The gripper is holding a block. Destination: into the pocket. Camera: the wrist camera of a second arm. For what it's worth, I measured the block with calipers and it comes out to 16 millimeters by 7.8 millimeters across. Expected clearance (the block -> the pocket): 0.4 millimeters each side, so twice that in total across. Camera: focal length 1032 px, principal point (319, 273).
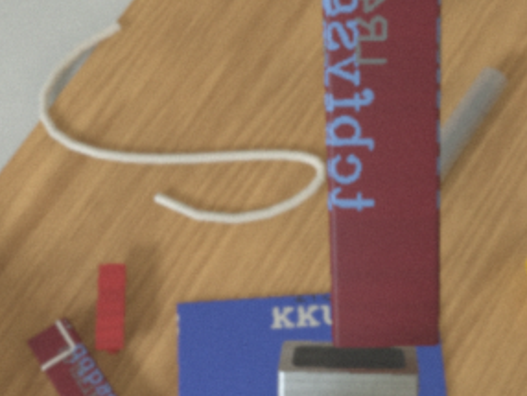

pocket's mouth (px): (348, 357)
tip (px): (385, 337)
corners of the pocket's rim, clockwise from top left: (294, 345), (403, 347), (406, 369), (290, 367)
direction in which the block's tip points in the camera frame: [0.03, 0.95, 0.30]
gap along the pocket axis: 2 mm
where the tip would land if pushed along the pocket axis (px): (385, 350)
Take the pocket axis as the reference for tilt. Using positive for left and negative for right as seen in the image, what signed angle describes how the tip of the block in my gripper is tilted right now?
-2.3°
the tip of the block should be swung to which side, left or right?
left
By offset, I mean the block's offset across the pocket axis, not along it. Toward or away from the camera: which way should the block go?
Toward the camera
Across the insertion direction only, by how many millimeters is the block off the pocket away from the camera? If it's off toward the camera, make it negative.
+3 mm
